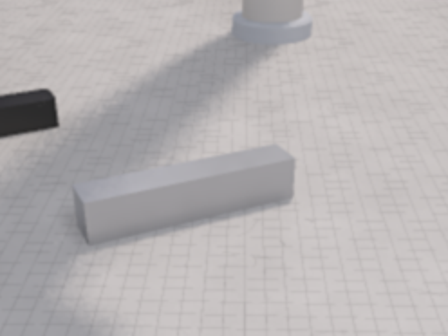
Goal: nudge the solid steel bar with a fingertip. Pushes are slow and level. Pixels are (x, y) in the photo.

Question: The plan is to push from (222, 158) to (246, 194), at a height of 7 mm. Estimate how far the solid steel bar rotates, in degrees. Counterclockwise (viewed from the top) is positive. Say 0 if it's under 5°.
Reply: -21
